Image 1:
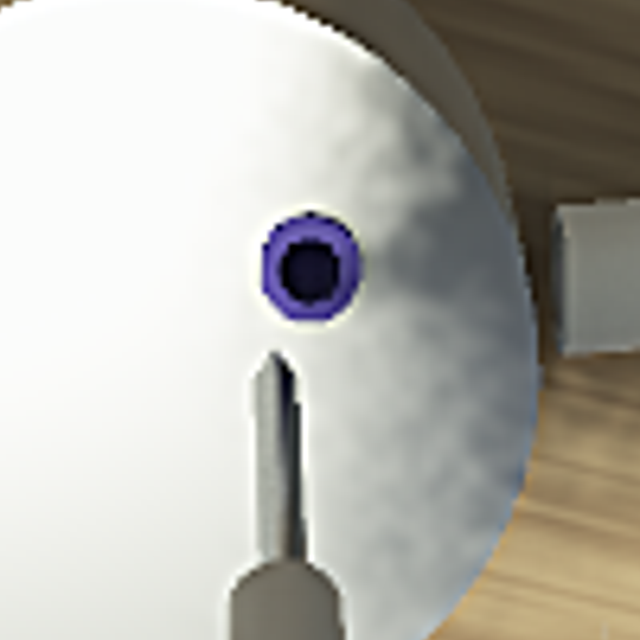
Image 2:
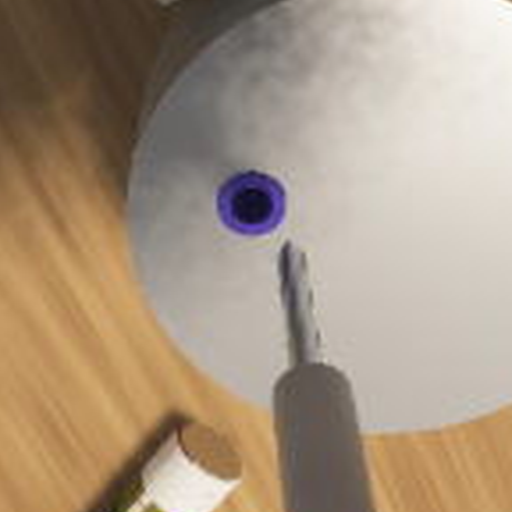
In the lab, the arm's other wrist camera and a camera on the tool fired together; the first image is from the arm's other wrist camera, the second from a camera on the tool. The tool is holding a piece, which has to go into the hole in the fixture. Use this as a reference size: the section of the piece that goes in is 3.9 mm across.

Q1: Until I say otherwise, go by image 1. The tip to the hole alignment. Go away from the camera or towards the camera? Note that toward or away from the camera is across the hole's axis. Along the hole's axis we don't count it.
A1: Towards
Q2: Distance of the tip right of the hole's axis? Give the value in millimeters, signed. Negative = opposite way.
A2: -3.1
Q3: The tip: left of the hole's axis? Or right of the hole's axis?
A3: Left
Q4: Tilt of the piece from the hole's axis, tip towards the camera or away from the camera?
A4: Towards
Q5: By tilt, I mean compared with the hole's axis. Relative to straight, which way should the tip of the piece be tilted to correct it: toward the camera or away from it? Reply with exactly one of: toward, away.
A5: away
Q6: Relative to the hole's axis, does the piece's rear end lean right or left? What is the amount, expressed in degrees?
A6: 1.9° right
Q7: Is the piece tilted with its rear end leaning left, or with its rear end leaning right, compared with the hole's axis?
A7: Right
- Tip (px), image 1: (274, 352)
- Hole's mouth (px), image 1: (309, 272)
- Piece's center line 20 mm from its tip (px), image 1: (279, 467)
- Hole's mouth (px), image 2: (251, 206)
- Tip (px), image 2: (287, 241)
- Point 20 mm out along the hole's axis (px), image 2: (250, 279)
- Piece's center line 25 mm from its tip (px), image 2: (301, 328)
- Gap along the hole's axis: 9.6 mm
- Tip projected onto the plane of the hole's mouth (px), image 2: (287, 208)
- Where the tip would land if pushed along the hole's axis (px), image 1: (275, 312)
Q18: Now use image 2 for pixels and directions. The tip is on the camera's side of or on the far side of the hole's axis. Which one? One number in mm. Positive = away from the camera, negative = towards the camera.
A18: 0.3
